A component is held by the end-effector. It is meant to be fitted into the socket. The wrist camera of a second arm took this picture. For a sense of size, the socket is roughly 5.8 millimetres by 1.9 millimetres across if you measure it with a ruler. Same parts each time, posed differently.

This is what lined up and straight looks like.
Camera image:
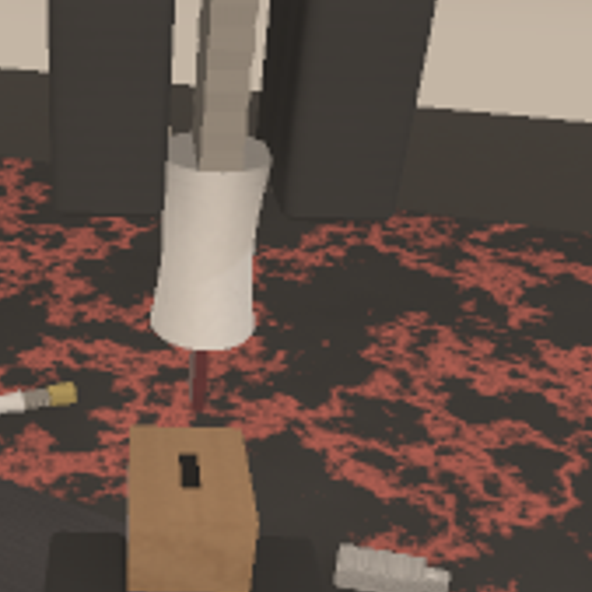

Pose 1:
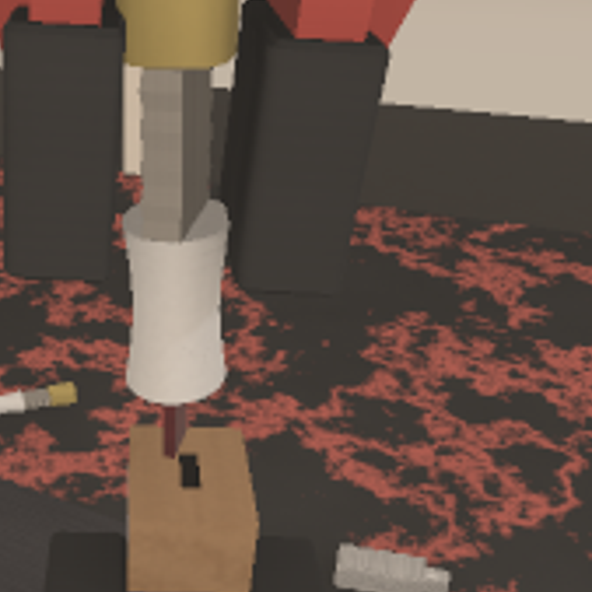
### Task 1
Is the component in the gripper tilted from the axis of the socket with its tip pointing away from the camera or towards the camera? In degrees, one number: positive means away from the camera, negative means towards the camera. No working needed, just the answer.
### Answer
0
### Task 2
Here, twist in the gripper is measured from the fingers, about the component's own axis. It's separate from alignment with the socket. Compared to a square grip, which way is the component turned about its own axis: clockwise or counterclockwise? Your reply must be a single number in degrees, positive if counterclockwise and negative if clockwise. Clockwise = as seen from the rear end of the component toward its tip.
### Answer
-17
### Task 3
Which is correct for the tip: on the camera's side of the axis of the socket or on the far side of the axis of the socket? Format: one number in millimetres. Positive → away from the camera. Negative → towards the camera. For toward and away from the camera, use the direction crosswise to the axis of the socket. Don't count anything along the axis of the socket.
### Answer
0.8
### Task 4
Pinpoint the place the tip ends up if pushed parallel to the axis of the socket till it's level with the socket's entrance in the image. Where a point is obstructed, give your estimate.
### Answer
(173, 465)
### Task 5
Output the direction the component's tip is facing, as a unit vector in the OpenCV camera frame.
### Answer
[0.04, 0.83, 0.56]

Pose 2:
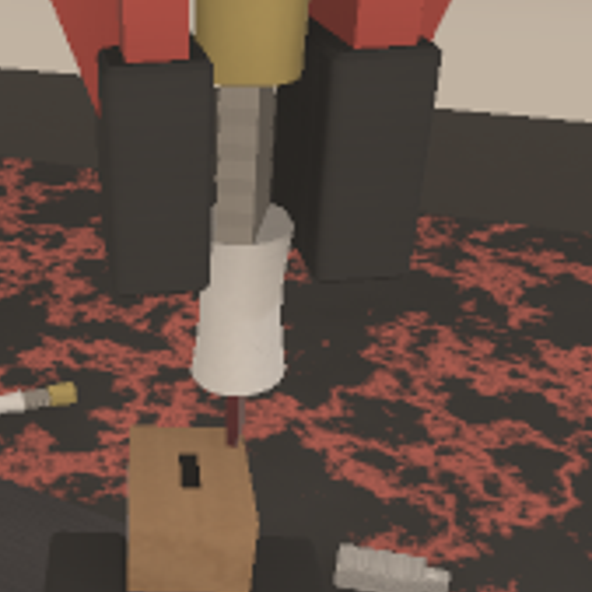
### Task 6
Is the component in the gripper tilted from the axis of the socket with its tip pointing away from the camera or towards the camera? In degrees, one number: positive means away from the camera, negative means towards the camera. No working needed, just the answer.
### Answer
1
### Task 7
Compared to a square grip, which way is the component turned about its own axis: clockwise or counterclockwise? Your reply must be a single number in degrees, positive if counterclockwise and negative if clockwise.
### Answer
-20
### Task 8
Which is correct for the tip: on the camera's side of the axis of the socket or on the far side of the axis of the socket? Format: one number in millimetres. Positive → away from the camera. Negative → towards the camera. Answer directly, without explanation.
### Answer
6.9
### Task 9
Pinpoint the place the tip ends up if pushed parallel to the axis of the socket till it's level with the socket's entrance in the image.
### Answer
(235, 435)
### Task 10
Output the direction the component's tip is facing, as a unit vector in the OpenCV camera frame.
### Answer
[0.05, 0.83, 0.56]

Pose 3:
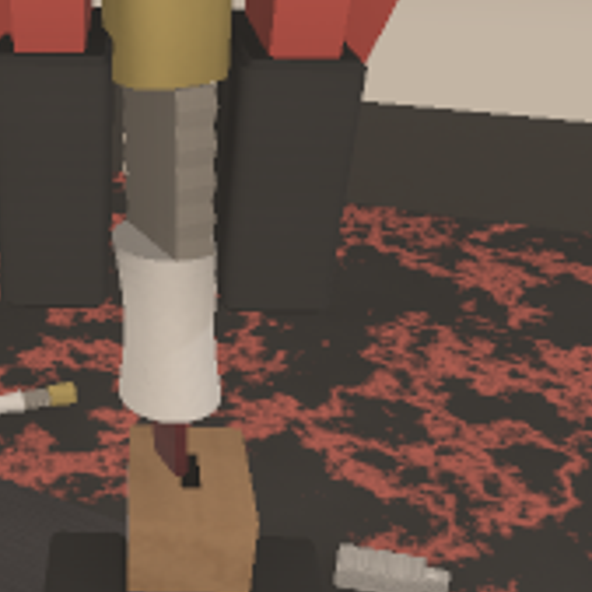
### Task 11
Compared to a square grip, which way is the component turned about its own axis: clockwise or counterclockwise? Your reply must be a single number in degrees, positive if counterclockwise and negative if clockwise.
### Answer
23
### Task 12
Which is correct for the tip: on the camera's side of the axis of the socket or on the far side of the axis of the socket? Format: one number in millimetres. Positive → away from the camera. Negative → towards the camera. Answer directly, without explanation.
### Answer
-0.8
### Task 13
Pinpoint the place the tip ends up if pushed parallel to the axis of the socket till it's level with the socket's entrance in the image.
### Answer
(169, 474)
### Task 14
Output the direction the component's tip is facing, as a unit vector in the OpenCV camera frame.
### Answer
[0.05, 0.83, 0.56]

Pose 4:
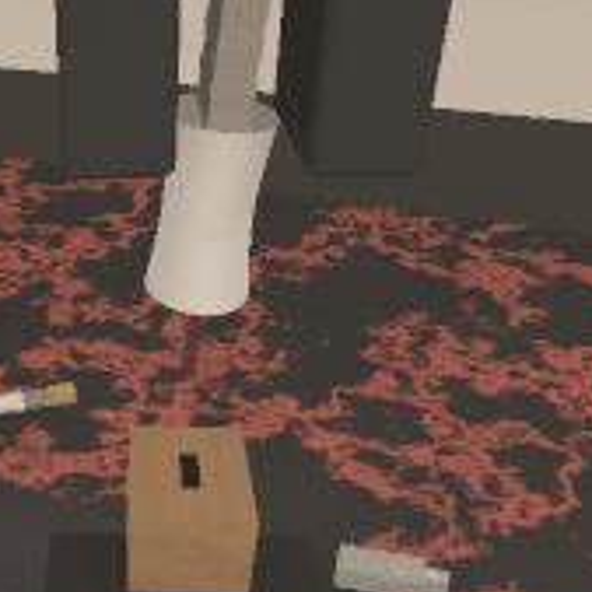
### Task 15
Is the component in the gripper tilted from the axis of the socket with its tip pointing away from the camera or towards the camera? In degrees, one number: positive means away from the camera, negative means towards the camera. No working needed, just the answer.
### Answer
1
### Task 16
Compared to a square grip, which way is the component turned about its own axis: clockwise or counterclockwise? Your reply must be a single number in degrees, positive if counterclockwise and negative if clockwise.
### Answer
0
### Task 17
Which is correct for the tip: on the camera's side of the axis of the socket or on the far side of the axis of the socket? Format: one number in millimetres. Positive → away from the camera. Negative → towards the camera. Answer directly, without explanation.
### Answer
1.3
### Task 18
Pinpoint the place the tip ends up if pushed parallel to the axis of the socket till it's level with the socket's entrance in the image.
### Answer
(178, 462)
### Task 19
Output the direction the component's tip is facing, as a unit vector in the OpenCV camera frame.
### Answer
[-0.07, 0.82, 0.57]

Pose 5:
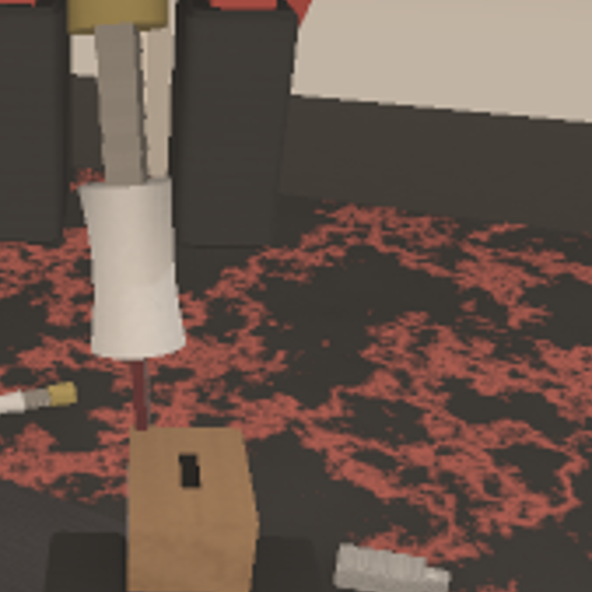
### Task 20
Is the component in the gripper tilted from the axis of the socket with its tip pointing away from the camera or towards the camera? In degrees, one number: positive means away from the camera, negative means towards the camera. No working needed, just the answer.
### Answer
-15
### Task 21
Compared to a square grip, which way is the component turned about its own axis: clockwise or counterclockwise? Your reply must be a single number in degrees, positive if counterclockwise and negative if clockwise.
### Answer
-5
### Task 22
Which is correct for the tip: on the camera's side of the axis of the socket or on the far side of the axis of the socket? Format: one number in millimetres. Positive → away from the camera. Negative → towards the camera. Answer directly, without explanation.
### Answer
2.4
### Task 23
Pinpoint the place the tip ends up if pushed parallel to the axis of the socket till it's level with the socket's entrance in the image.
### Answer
(141, 453)
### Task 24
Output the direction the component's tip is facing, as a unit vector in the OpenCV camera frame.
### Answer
[0.07, 0.94, 0.32]

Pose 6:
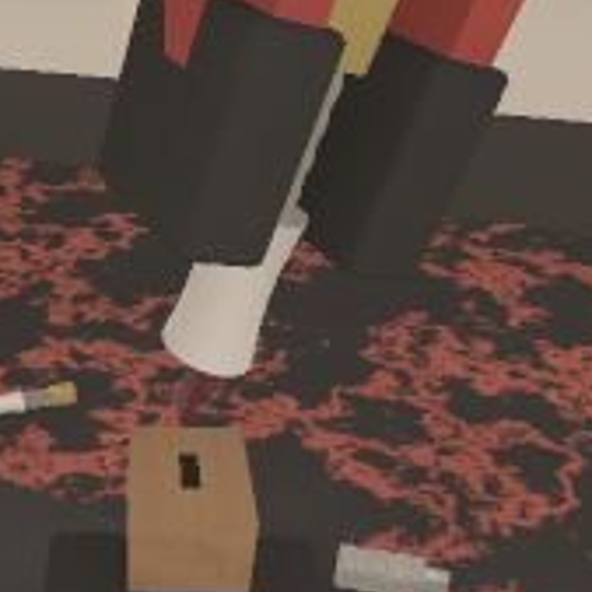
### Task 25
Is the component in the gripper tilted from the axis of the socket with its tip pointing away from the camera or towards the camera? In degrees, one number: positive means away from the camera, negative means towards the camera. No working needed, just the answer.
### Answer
-3
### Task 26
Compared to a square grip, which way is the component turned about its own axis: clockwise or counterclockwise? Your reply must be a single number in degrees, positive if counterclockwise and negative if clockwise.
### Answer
-22
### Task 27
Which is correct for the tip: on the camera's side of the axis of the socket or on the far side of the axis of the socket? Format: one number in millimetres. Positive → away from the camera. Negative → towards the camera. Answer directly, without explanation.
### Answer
6.2
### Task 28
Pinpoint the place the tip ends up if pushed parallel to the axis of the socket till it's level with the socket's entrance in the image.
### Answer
(180, 434)
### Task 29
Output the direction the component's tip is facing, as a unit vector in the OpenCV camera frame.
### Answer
[-0.26, 0.81, 0.53]

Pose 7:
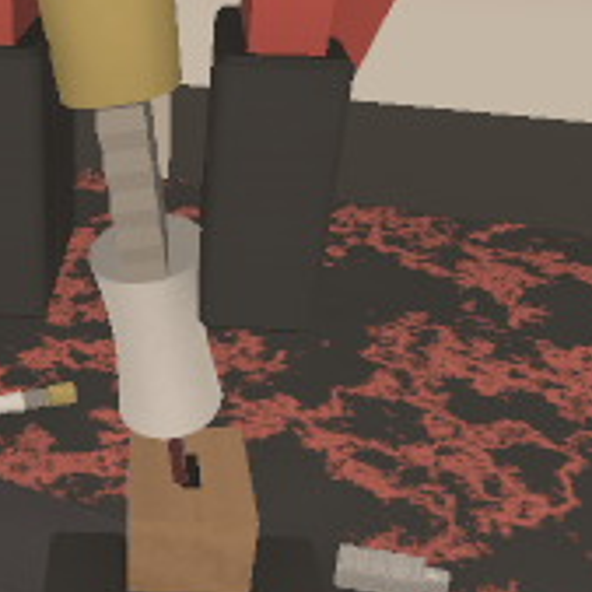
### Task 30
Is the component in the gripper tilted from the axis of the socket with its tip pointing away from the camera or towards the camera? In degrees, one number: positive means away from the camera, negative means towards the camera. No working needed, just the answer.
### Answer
7
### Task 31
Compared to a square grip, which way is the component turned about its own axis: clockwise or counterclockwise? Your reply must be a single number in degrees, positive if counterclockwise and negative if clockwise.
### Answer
3
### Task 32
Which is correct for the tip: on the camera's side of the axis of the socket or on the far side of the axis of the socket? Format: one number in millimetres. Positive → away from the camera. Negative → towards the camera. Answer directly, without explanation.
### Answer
-3.4
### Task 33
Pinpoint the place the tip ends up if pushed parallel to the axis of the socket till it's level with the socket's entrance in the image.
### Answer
(178, 491)
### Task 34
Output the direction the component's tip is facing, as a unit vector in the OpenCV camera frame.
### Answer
[0.17, 0.75, 0.64]
